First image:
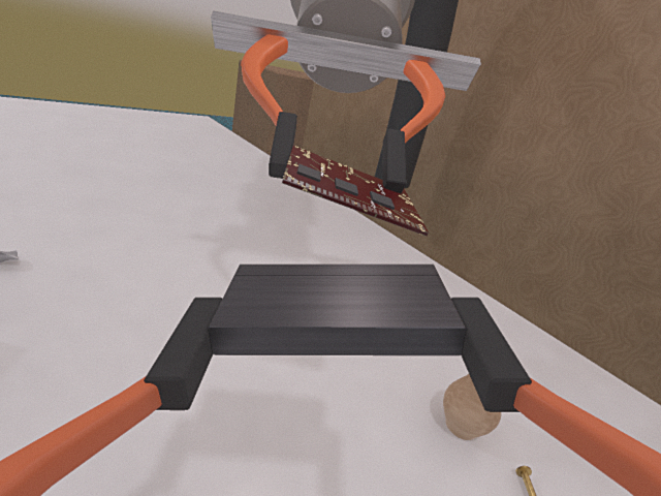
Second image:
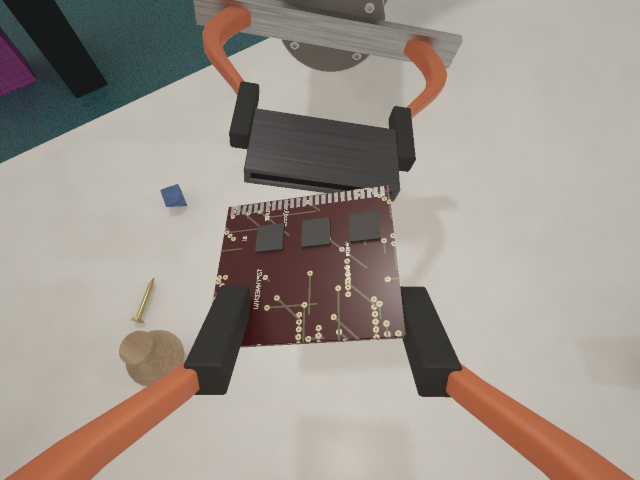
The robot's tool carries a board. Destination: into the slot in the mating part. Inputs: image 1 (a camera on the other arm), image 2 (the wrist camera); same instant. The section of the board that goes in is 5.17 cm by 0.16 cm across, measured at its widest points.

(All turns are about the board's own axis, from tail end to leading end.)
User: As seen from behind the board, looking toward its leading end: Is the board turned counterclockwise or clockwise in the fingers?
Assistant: Counterclockwise
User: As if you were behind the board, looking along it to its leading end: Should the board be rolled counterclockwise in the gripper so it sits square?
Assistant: No
